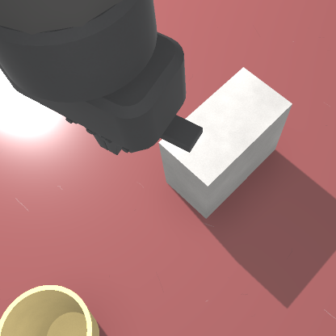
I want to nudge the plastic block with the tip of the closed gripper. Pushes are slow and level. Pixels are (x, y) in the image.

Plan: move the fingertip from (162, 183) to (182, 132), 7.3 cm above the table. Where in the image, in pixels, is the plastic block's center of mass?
(224, 146)

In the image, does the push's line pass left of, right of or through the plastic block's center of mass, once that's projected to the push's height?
Left of it

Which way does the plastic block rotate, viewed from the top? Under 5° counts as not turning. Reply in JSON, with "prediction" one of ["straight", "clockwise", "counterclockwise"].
{"prediction": "clockwise"}
